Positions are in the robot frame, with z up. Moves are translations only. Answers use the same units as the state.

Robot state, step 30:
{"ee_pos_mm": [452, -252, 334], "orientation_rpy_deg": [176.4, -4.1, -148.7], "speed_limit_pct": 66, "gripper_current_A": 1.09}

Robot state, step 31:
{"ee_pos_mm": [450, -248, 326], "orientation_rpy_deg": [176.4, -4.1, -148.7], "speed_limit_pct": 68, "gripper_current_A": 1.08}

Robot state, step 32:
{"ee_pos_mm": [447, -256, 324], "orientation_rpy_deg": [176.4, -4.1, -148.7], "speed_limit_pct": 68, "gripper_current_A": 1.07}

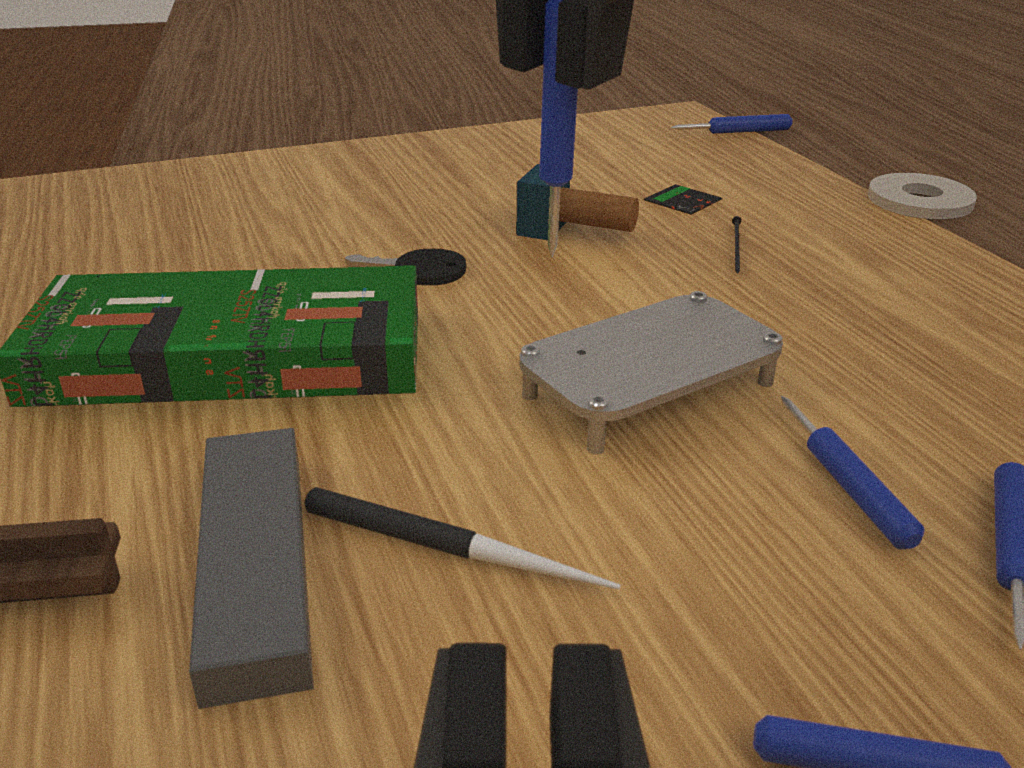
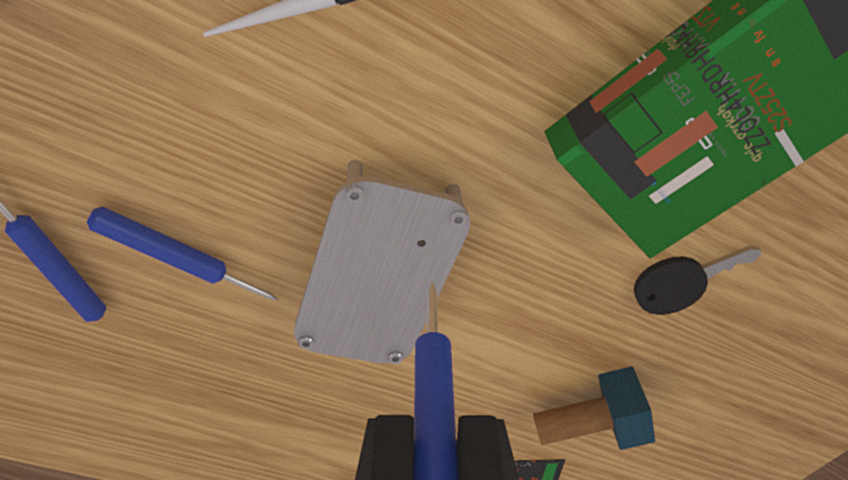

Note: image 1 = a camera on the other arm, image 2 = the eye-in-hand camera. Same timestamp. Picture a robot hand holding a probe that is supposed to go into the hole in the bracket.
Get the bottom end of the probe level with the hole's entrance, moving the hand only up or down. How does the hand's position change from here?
[0, 0, -38]

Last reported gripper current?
1.07 A
